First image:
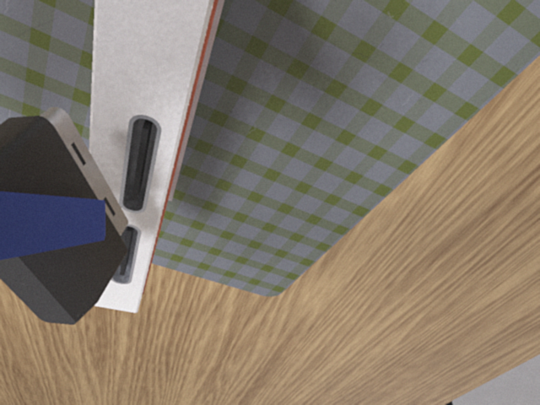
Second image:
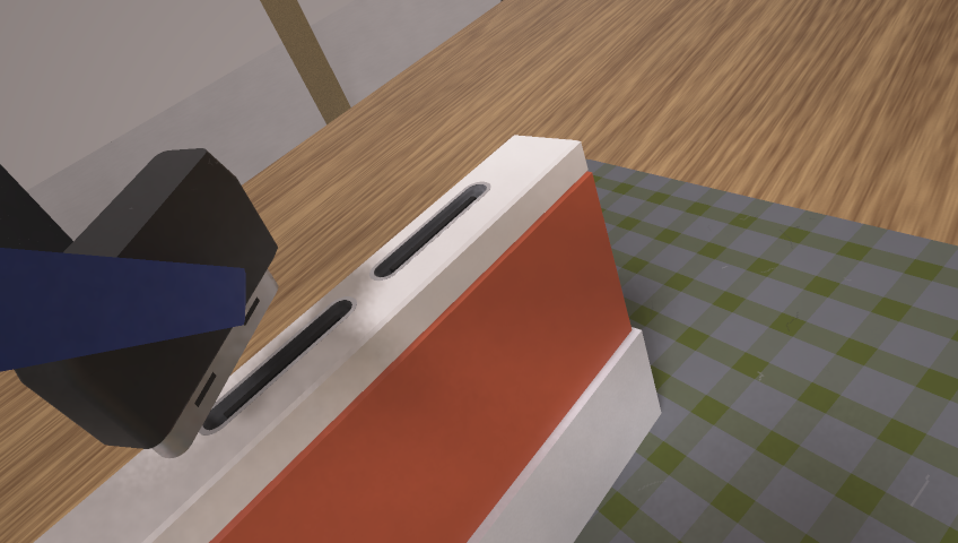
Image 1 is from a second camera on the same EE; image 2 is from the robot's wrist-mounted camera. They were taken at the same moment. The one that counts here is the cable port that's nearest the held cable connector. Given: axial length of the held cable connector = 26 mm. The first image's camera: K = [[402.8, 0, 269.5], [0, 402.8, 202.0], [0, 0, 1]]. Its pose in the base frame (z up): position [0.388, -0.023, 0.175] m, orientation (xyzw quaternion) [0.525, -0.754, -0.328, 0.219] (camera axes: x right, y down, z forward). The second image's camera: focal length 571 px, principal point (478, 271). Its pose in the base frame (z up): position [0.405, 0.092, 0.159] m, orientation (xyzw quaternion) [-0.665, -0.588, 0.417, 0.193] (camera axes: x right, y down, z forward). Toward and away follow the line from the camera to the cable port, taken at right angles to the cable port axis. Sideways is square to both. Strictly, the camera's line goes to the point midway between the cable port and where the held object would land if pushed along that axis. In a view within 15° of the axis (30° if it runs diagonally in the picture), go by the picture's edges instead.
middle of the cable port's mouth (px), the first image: (138, 169)
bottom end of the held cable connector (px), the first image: (92, 172)
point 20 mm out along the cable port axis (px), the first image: (116, 232)
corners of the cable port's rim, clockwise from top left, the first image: (134, 116), (158, 123), (141, 212), (121, 207)
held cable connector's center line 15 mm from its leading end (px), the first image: (51, 222)
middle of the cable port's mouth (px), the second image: (281, 360)
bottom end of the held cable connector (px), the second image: (225, 359)
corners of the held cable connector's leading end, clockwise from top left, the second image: (257, 283), (282, 283), (184, 459), (154, 456)
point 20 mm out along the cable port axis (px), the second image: (213, 275)
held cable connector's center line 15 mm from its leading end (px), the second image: (168, 292)
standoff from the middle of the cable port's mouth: 11.5 mm
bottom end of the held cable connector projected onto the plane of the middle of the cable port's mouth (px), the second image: (267, 407)
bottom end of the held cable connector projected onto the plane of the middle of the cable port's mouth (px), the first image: (108, 139)
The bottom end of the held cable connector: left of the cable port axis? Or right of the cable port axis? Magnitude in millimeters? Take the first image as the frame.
8.8 mm left
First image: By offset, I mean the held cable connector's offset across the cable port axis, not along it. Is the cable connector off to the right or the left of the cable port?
It's off to the left.
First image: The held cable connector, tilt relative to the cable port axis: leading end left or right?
right
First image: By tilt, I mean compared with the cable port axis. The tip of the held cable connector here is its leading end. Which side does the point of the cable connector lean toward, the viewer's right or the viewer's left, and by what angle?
The viewer's right, 11°
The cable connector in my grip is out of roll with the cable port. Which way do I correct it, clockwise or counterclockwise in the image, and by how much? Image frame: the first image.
Clockwise, by 30°.
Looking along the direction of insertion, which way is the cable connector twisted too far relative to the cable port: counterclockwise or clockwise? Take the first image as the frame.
counterclockwise
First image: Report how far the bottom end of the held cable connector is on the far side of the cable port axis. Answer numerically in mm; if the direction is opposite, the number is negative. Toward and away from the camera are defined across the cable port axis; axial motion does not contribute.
-5.7
